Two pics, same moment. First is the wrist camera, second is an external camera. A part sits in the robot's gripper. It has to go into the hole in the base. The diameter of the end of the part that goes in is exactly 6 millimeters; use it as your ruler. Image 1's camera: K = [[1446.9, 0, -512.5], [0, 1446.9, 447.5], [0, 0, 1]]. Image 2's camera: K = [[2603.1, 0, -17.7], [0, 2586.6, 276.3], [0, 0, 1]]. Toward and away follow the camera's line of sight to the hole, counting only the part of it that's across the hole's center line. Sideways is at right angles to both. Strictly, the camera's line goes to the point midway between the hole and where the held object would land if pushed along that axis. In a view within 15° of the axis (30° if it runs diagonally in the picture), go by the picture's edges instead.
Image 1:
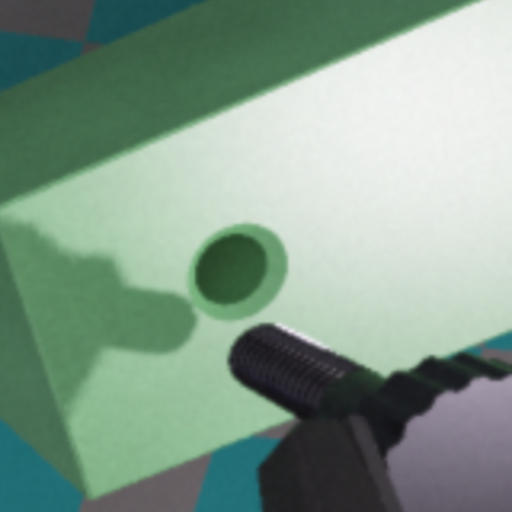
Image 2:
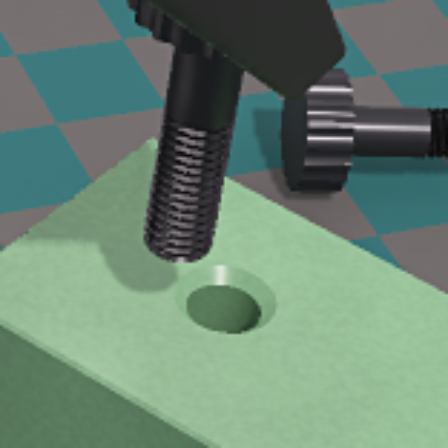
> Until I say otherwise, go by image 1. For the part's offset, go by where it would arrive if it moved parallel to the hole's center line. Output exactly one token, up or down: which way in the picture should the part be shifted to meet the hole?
up

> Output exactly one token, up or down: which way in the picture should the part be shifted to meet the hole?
up

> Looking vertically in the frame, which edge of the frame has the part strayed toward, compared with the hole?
The bottom edge
